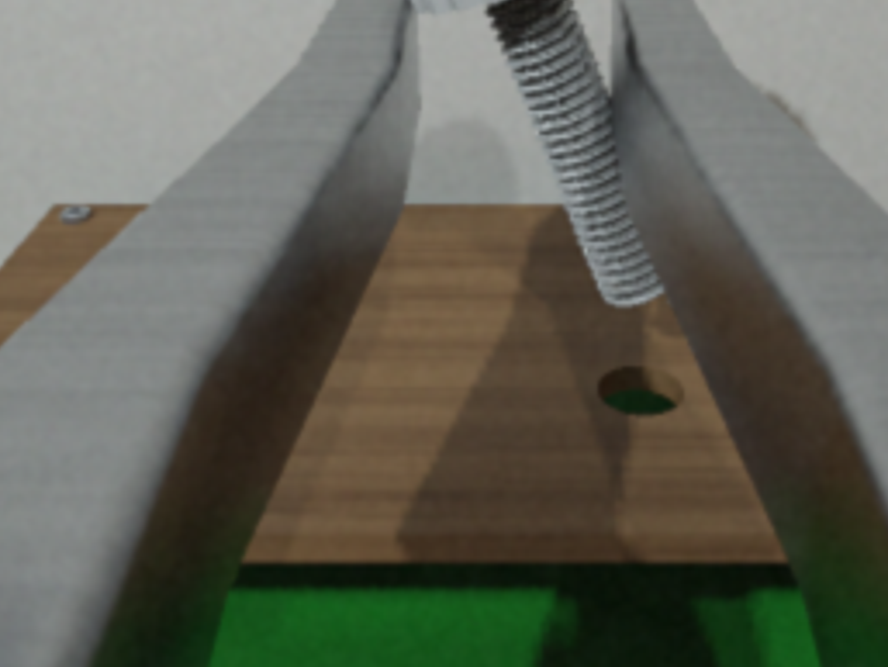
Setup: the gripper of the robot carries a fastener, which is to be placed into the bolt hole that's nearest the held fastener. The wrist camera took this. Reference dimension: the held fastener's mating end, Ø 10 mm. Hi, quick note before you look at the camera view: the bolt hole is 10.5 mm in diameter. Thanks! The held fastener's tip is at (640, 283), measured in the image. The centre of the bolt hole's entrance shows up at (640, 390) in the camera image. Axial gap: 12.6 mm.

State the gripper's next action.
Swing the fastener's tail end 21° right and 3° away from the camera, pivoting on its tip. Shift the fastener 3 mm toward the camera. Then guide it straight in.

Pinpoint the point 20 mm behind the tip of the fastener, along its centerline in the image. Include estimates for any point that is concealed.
(583, 140)

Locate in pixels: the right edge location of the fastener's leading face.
(678, 273)

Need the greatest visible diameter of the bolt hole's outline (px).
87

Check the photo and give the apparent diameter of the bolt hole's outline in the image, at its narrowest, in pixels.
50

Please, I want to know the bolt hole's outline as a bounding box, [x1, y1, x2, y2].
[597, 365, 684, 416]

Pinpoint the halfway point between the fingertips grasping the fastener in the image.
(514, 50)

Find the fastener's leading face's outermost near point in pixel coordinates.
(640, 305)

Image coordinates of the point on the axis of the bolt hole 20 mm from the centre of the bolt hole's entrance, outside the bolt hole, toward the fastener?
(646, 241)

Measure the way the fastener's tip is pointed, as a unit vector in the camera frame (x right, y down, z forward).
[0.36, 0.89, 0.28]

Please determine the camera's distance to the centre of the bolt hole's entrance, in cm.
15.0 cm

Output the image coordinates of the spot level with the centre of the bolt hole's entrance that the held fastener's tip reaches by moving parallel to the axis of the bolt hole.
(637, 374)

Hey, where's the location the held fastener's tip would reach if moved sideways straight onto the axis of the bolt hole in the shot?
(643, 297)
